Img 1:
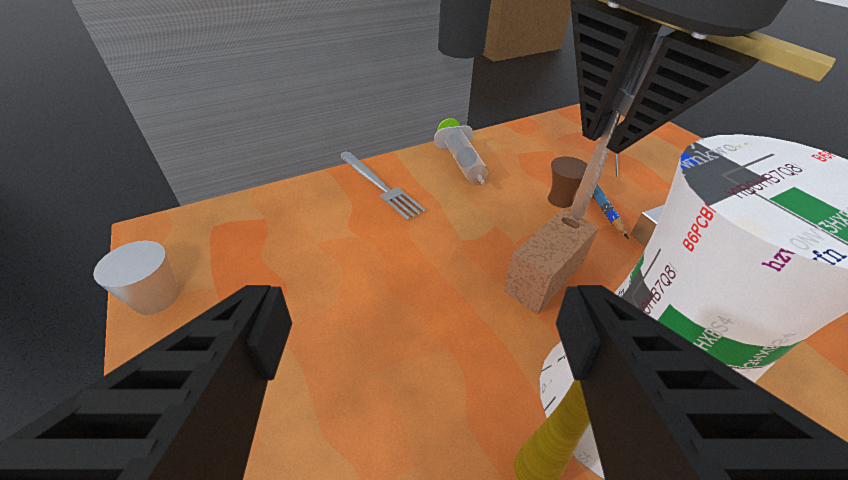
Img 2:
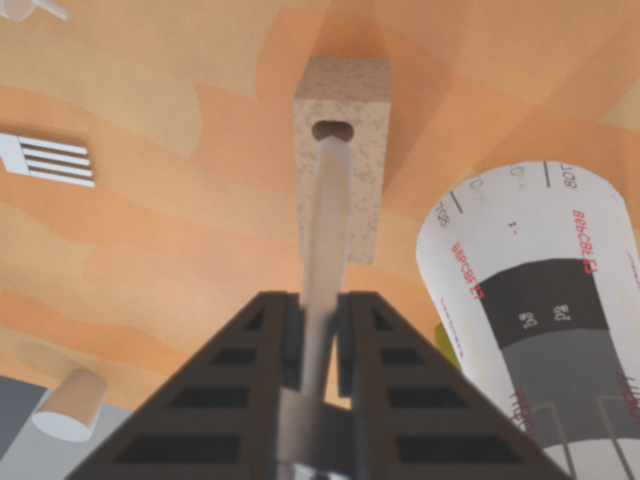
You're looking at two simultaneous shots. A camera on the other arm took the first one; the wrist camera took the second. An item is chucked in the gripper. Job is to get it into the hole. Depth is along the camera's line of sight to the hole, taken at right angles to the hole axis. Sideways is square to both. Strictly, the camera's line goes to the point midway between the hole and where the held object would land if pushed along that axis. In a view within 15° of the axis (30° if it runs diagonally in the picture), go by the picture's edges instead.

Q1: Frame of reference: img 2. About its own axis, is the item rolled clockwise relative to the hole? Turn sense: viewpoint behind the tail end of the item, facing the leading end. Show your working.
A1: Across its leading end, its midline runs from (326, 138) to (346, 147)
Matched to the hole, that would run from (325, 142) to (347, 143)
So it's rolled about 26° clockwise
Answer: Yes

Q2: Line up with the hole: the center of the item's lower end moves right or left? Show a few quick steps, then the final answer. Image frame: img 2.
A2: Leading end at (336, 143), hole at (332, 132)
Gap along the axis ≈ 6.1 mm
Pushed straight in, it lands at (338, 133)
Its miss has a component of 5.8 px right
Scale that way ≈ 3.51 px/mm
Offset = 5.8 / 3.51 = 1.7 mm
Answer: Left

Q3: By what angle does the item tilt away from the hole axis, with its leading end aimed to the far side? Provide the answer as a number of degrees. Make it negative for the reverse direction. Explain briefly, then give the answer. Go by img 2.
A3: Leading end at (336, 143)
50 mm back along its center line: (322, 279)
If it were straight, that would be at (315, 267)
The difference has a component of 10.6 px to the far side
At about 3.75 px/mm, that's 10.6 / 3.75 = 2.8 mm
Its tail end leans asin(2.8 / 50) = 3° that way, so its leading end points to the near side
Answer: -3

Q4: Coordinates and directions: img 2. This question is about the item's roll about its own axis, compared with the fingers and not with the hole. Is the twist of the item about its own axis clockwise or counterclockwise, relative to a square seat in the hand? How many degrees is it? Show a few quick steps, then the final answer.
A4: Across its leading end, its midline runs from (326, 138) to (346, 147)
Square in the fingers, that would run from (325, 142) to (347, 143)
So it's rolled about 26° clockwise
Answer: 26° clockwise

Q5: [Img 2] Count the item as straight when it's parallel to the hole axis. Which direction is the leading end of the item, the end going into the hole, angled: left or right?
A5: left

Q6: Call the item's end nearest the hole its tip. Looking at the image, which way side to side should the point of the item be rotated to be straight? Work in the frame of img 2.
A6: Right
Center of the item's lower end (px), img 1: (575, 217)
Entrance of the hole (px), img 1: (570, 222)
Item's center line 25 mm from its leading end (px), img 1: (587, 186)
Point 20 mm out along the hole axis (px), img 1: (579, 198)
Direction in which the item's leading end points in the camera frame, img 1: [0.00, 0.67, 0.74]
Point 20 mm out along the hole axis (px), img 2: (325, 168)
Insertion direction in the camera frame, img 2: [0.11, -0.64, 0.76]
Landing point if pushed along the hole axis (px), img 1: (572, 224)

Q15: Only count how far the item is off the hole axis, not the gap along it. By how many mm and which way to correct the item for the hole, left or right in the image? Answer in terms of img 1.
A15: 1.5 mm left
